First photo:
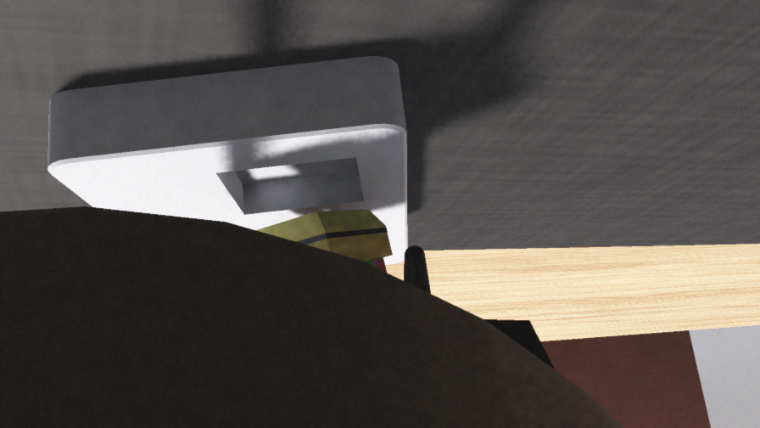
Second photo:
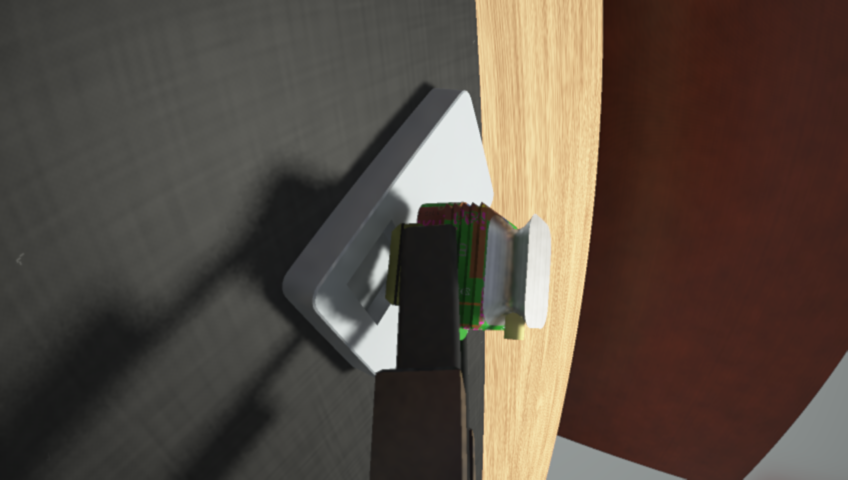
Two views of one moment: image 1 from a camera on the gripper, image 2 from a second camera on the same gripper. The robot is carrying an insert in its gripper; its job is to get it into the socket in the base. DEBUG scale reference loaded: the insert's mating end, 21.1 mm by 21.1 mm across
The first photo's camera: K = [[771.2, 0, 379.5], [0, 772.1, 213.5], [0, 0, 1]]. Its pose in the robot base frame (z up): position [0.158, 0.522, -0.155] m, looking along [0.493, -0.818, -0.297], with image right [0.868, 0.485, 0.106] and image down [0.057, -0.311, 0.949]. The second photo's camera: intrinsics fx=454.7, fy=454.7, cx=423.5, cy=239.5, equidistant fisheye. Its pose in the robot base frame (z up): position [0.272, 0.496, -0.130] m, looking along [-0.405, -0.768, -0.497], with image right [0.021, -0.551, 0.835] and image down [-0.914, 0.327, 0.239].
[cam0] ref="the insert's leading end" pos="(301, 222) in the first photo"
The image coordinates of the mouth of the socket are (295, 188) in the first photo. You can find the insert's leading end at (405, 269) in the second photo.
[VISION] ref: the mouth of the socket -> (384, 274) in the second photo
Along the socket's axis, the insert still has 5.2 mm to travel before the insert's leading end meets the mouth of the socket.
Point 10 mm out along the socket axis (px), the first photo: (300, 244)
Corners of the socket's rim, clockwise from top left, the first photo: (215, 173), (356, 157), (364, 201), (244, 214)
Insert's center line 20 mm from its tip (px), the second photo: (472, 271)
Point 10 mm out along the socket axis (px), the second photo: (413, 284)
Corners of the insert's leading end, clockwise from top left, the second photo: (391, 231), (423, 243), (417, 302), (384, 297)
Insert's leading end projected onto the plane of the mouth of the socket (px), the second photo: (390, 264)
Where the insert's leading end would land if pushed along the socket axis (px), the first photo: (299, 195)

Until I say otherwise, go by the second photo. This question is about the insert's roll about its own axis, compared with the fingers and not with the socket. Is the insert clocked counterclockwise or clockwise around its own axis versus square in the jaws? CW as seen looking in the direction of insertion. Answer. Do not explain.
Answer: Counterclockwise

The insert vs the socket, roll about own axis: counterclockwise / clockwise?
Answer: Counterclockwise

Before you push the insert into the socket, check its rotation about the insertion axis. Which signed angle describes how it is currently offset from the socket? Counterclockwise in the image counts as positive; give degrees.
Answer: +28.1°

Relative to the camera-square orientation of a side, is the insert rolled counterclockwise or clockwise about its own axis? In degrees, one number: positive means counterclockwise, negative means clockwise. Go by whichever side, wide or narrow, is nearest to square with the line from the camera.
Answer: -6.5

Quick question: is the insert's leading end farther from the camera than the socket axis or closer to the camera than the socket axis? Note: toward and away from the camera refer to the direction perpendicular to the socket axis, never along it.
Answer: Farther

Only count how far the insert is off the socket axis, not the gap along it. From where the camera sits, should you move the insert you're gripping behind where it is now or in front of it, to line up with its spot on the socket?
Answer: In front

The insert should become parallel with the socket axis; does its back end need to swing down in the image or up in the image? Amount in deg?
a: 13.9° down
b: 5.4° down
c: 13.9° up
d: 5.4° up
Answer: a

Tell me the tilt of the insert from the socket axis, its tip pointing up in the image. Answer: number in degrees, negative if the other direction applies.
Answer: -13.9
